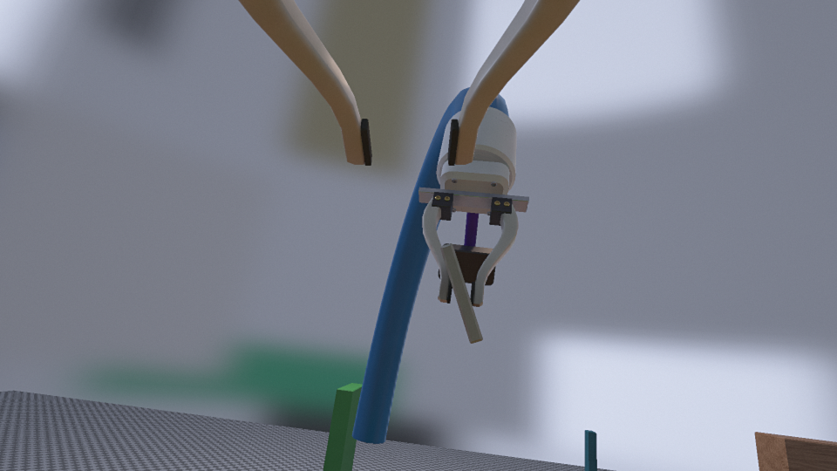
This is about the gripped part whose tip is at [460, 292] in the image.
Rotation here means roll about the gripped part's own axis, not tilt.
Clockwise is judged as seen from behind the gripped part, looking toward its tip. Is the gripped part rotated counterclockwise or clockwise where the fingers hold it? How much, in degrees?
Clockwise, 24°
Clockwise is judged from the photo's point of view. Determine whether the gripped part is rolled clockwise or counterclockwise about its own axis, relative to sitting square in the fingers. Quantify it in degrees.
Counterclockwise, 24°
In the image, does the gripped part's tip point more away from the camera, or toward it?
Toward
